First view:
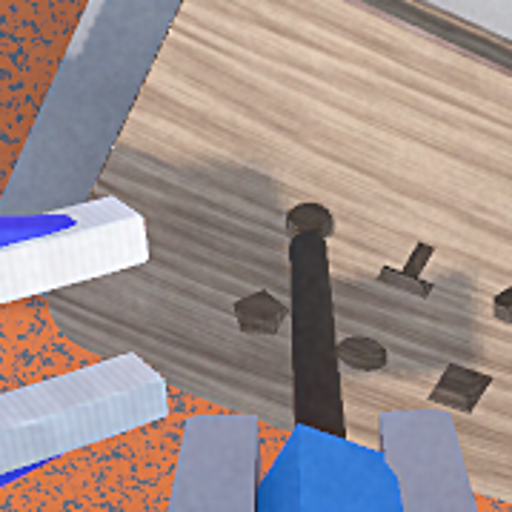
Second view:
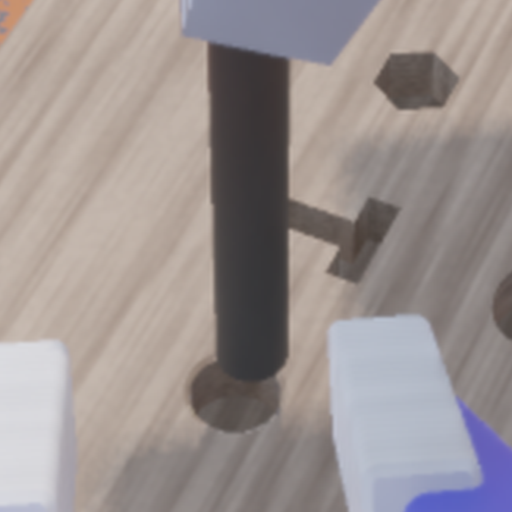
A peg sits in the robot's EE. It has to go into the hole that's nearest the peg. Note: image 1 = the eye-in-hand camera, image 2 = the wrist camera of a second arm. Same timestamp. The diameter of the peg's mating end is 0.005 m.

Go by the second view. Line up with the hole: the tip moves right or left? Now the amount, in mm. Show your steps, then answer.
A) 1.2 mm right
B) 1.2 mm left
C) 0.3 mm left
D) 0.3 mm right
Tip at (252, 357), hole at (235, 390)
Gap along the axis ≈ 4.2 mm
Pushed straight in, it lands at (252, 393)
Its miss has a component of 17.1 px right
Scale that way ≈ 14.45 px/mm
Offset = 17.1 / 14.45 = 1.2 mm
So: B
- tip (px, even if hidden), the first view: (308, 245)
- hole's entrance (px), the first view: (309, 224)
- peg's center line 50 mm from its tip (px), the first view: (323, 480)
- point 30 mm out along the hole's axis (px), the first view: (315, 338)
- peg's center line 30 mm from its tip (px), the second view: (248, 55)
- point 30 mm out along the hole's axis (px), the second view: (230, 101)
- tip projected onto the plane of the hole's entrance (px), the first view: (307, 232)
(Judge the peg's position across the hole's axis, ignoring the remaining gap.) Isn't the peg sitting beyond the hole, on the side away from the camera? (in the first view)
Yes
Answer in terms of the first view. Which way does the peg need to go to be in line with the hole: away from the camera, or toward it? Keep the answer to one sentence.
It needs to go toward the camera.
